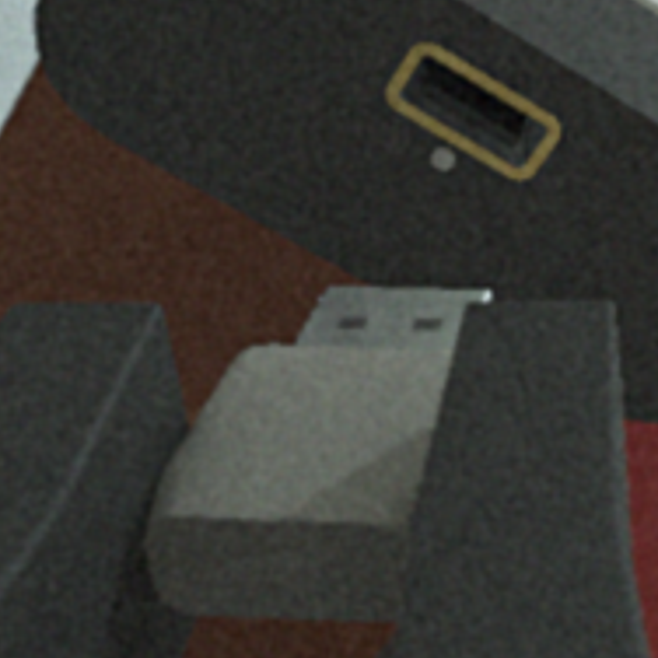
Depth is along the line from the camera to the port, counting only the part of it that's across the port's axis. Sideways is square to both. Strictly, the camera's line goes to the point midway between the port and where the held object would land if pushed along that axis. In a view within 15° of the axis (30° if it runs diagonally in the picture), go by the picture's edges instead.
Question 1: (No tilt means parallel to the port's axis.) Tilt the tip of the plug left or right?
Left
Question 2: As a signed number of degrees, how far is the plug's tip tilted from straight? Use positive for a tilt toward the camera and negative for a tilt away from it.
-2°
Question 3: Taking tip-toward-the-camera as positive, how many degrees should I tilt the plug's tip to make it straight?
2 degrees
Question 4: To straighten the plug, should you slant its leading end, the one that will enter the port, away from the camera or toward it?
toward
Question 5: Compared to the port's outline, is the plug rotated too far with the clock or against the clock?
against
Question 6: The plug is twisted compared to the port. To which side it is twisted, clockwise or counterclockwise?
Counterclockwise
